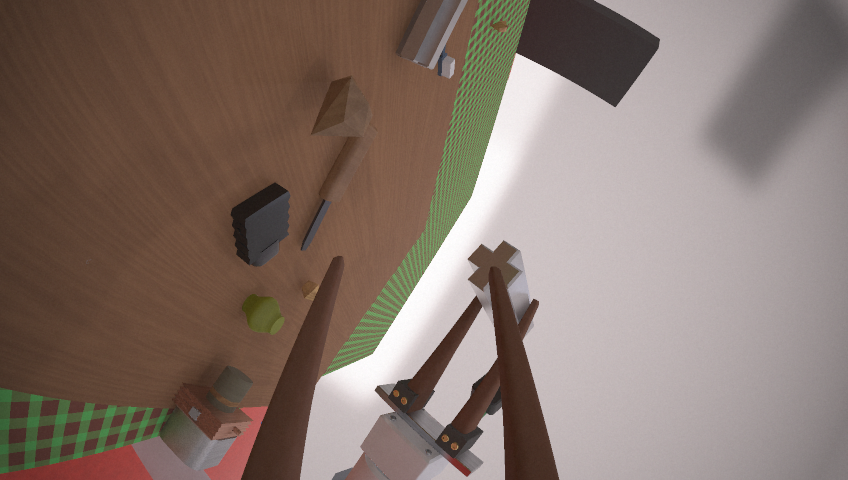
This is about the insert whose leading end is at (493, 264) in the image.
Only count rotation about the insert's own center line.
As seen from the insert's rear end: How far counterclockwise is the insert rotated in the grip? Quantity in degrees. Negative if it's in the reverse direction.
5

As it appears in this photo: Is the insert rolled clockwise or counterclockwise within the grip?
clockwise

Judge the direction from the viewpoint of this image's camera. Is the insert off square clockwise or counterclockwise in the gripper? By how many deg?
5° clockwise

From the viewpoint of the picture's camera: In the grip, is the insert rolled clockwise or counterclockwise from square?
clockwise
